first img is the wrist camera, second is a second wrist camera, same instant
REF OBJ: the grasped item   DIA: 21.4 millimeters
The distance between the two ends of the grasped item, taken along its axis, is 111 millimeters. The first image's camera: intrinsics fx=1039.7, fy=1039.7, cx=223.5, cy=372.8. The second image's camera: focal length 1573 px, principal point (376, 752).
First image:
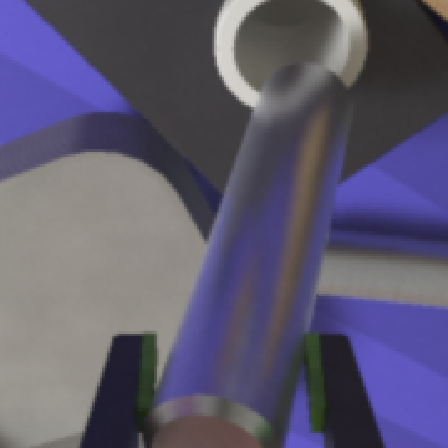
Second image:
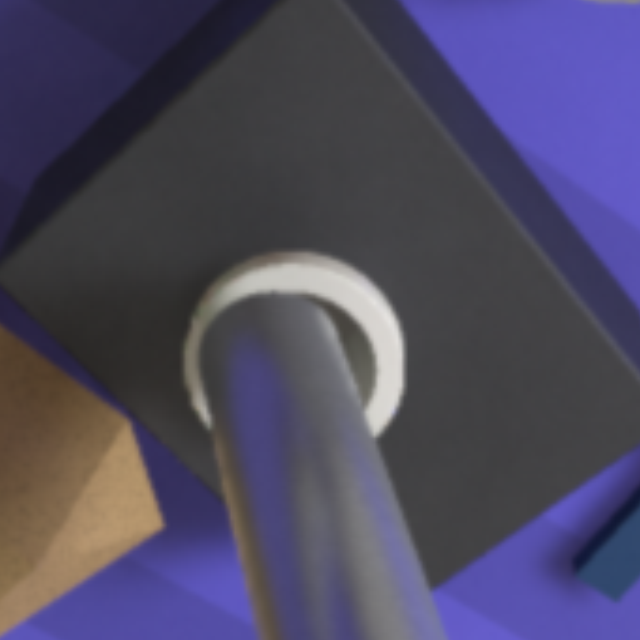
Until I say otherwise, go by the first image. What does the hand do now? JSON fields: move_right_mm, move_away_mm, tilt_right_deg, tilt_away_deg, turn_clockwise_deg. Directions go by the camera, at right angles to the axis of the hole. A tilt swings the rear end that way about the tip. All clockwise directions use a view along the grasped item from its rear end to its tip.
{"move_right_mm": -2.3, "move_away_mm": -8.2, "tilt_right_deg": 10, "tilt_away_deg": 5, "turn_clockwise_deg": 0}
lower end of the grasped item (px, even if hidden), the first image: (306, 103)
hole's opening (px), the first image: (291, 49)
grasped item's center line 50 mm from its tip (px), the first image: (272, 226)
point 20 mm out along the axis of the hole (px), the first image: (295, 95)
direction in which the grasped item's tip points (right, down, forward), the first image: [0.19, -0.66, 0.73]
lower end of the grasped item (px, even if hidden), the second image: (267, 352)
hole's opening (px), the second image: (294, 371)
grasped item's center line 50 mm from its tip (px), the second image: (321, 538)
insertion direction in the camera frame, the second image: [0.00, -0.62, 0.78]
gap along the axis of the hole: 10.1 mm
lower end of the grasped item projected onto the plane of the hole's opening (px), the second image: (270, 324)
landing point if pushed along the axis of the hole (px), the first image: (304, 80)
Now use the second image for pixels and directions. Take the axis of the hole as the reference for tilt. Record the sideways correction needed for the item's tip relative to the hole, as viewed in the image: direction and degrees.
Right, 11°
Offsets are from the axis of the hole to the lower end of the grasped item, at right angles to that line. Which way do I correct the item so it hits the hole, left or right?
right
